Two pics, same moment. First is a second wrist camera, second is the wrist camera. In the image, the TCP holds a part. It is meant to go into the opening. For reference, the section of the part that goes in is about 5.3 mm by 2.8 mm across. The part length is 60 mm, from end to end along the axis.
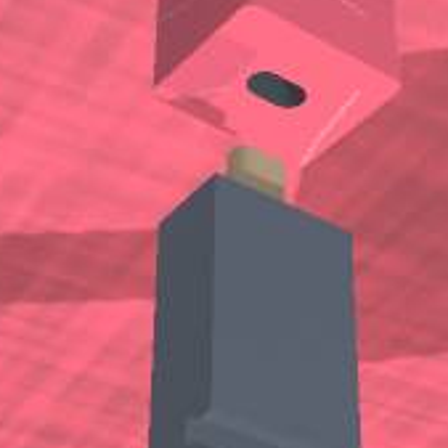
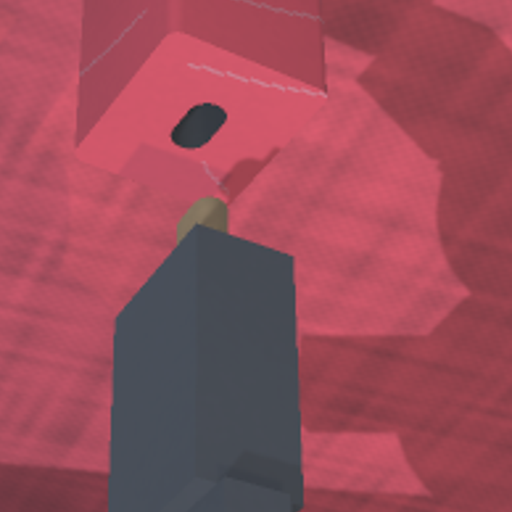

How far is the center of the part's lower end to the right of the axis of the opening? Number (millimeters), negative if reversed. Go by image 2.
0
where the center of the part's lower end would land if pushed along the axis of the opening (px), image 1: [255, 90]
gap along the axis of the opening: 8 mm

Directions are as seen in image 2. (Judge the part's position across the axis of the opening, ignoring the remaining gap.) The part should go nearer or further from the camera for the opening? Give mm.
Nearer, 2 mm.

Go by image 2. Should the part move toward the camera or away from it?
toward
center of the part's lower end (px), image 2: [202, 216]
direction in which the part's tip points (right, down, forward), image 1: [0.00, -0.79, 0.62]
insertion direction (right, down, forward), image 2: [0.00, -0.79, 0.62]
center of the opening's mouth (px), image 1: [276, 90]
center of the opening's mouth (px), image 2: [198, 126]
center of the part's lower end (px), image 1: [255, 160]
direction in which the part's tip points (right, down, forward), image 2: [0.00, -0.79, 0.62]
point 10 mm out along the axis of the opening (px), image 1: [277, 180]
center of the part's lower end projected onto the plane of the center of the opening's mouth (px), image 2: [202, 141]
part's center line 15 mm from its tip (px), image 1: [255, 310]
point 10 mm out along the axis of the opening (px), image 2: [198, 223]
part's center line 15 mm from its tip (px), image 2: [202, 376]

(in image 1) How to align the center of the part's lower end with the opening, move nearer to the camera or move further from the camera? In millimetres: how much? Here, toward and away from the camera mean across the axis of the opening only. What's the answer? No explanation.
0 mm
